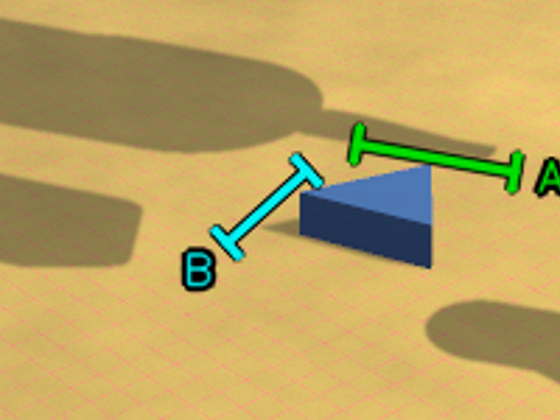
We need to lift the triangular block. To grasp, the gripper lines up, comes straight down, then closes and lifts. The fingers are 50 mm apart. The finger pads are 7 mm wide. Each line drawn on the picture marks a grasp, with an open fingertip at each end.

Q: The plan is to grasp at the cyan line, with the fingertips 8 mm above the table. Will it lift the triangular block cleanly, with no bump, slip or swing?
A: No.
